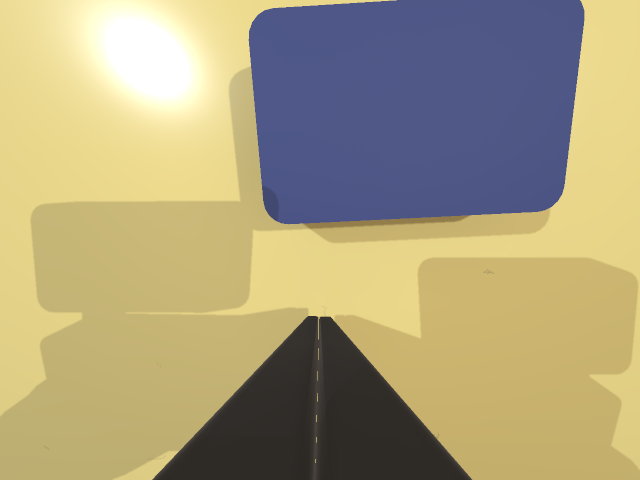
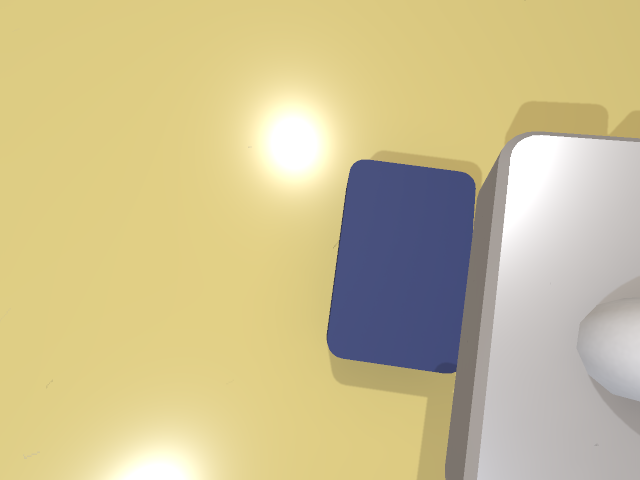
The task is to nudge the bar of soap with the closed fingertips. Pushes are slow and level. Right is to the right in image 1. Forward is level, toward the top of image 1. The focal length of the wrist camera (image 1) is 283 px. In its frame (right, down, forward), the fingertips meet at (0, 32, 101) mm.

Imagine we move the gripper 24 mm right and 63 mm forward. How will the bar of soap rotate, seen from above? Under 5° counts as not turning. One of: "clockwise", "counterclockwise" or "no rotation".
no rotation

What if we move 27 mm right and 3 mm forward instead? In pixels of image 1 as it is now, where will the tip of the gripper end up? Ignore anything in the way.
(396, 320)

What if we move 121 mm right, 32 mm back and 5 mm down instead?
(625, 397)

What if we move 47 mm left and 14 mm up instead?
(167, 350)

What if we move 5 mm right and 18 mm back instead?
(332, 372)
